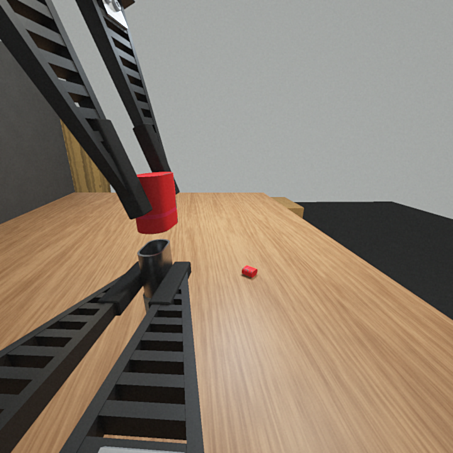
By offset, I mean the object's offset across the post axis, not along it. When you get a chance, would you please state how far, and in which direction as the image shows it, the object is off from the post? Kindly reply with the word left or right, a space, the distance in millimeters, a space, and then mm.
right 4 mm
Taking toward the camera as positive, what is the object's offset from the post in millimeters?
-5 mm
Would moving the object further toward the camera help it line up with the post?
Yes
